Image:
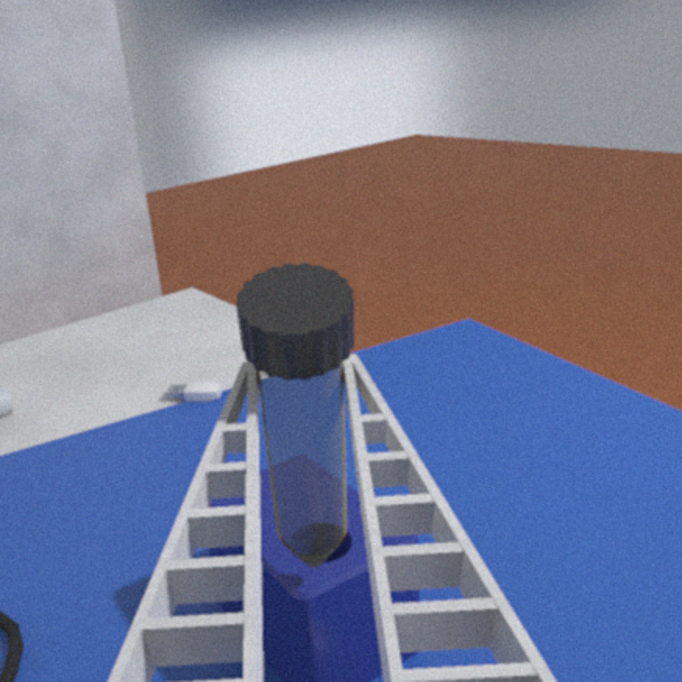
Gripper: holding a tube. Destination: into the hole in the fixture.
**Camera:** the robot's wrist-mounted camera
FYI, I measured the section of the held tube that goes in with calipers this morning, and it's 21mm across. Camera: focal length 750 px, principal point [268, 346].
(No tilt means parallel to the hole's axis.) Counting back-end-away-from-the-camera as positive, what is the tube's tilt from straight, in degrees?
-17.7 degrees

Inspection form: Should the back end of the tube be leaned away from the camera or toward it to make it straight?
The back end should be leaned 17.7° away from the camera.

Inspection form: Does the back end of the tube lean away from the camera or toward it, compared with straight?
The back end leans 17.7° toward the camera.

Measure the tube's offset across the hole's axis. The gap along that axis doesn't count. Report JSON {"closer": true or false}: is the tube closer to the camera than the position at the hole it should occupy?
{"closer": true}

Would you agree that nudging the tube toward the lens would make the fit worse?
Yes

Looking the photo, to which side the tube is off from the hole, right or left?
Left

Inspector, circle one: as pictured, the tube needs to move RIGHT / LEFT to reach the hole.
Right

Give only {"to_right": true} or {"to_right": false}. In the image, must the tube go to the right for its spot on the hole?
{"to_right": true}
